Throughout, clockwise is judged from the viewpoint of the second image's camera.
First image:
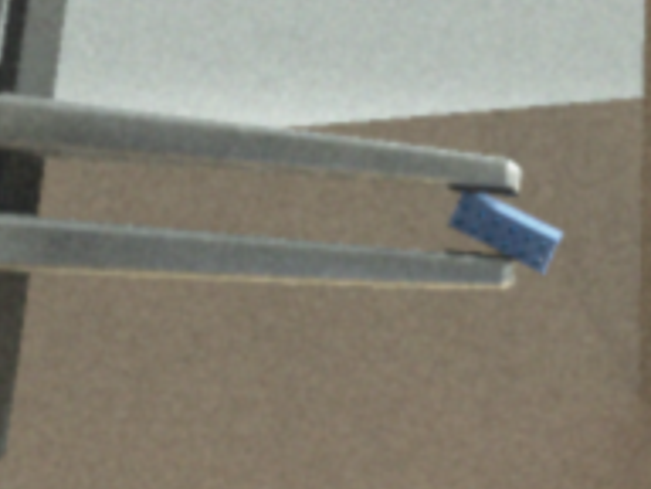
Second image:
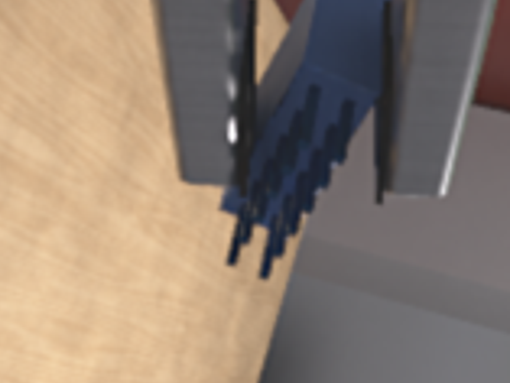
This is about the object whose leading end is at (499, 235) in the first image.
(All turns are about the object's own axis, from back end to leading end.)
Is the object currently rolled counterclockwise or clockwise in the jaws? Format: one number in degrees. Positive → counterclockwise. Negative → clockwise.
-22
